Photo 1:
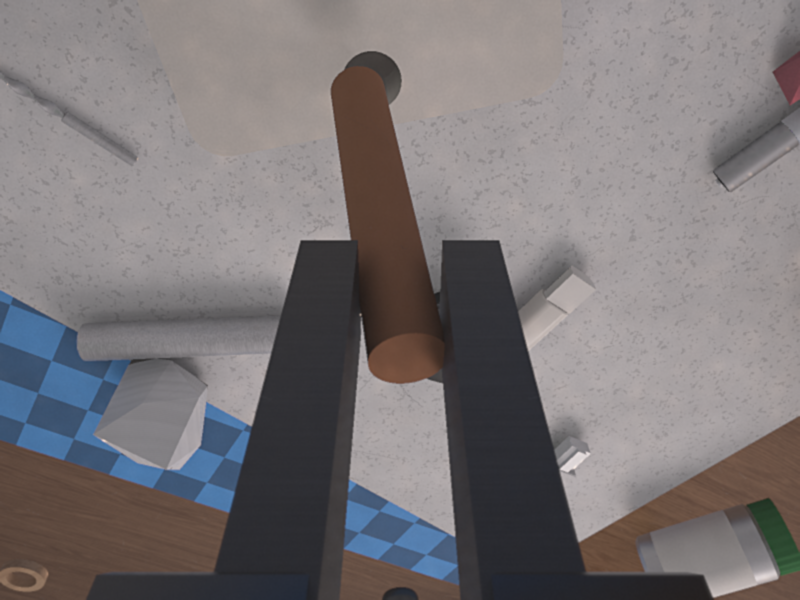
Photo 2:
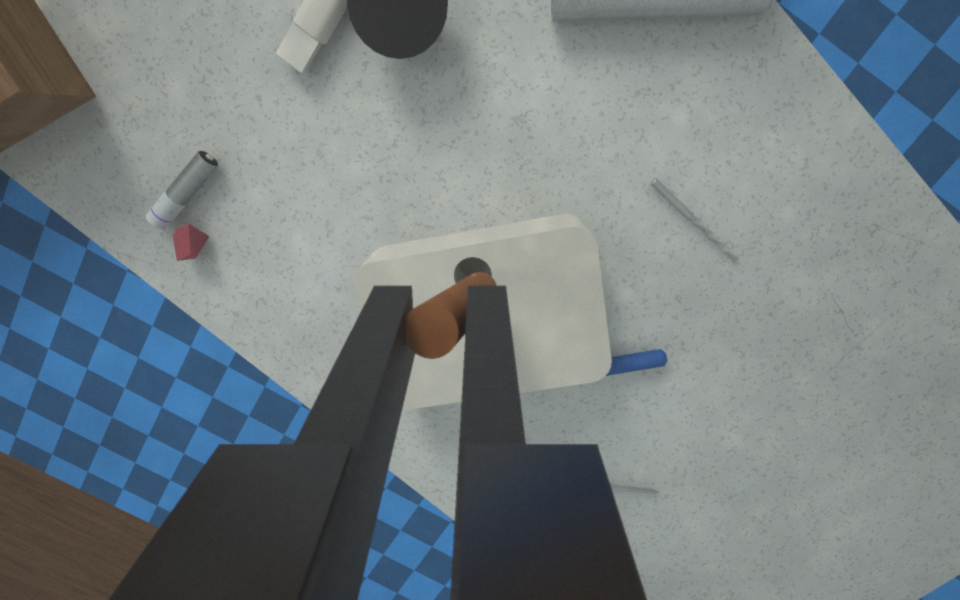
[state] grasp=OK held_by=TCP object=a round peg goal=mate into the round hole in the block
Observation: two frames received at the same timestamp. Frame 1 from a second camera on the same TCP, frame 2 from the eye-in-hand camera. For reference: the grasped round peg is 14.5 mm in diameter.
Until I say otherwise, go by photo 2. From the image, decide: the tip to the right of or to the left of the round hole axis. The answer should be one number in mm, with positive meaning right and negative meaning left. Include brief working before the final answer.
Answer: Tip at (480, 289), round hole at (472, 275)
Gap along the axis ≈ 13.6 mm
Pushed straight in, it lands at (481, 280)
Its miss has a component of 9.1 px right
Scale that way ≈ 2.24 px/mm
Offset = 9.1 / 2.24 = 4.1 mm
Answer: +4.1
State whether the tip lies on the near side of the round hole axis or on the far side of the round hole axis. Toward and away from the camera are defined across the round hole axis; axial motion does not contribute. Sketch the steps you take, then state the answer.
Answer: Photo 2: tip at (480, 289), round hole at (472, 275)
Photo 1: tip at (357, 91), round hole at (371, 81)
Let g be the gap along the axis, d the offset away from photo 2's camera, and s the offset to the right in photo 2
s ≈ 4.1 mm
In photo 2 it looks 5.1 mm out along the axis: 0.28 g + 0.96 d - 0.03 s = 5.1
In photo 1 it looks 2.6 mm out along the axis: 0.32 g - 0.94 d - 0.13 s = 2.6
Solving: g = 13.9 mm, d = 1.4 mm
Answer: far side
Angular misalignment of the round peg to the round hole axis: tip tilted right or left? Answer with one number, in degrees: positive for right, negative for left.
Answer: +7
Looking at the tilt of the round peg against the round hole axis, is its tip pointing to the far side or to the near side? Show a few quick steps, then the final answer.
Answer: Tip at (480, 289)
50 mm back along its center line: (459, 307)
If it were straight, that would be at (474, 334)
The difference has a component of 23.5 px to the near side
At about 2.81 px/mm, that's 23.5 / 2.81 = 8.4 mm
Its tail end leans asin(8.4 / 50) = 10° that way, so its tip points to the far side
Answer: far side
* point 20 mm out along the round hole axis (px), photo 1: (372, 107)
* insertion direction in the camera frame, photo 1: [-0.04, -0.60, 0.80]
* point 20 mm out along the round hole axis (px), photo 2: (470, 289)
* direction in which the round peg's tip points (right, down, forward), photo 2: [0.14, -0.14, 0.98]
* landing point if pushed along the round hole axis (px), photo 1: (358, 74)
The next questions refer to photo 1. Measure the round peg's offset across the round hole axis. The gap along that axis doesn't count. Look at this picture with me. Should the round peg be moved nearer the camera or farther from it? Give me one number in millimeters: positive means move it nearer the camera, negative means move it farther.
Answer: -1.9 mm
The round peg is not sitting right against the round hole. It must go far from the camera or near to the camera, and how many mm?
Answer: Far from the camera, by 1.9 mm.
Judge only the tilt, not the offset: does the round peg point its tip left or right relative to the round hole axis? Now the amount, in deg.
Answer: 6° left
